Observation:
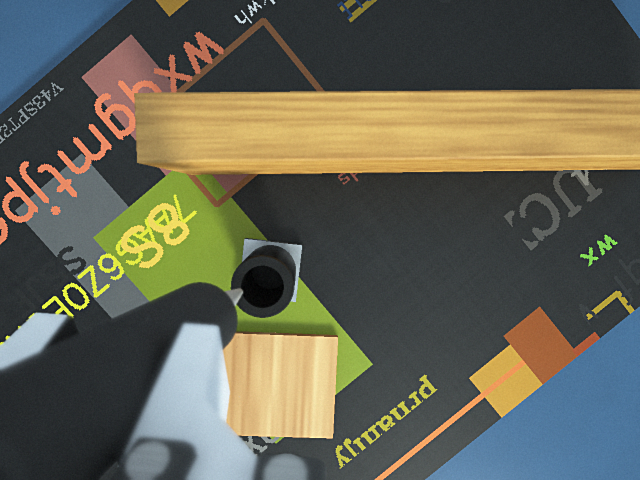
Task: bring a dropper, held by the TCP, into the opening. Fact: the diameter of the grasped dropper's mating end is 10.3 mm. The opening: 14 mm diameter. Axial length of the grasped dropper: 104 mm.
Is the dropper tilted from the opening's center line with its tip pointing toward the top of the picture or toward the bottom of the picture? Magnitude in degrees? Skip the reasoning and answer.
down, 1°
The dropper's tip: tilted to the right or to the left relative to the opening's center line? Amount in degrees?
right, 7°
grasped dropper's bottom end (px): (239, 291)
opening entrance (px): (262, 286)
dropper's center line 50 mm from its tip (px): (175, 337)
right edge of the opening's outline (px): (283, 286)
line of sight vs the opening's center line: 11°
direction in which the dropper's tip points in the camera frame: [0.09, -0.07, 0.99]
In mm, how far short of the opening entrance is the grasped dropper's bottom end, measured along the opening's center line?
Can't tell exactly when looking along the axis: roughly 6 to 23 mm. A look from the side would help.
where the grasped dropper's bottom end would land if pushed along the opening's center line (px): (244, 285)
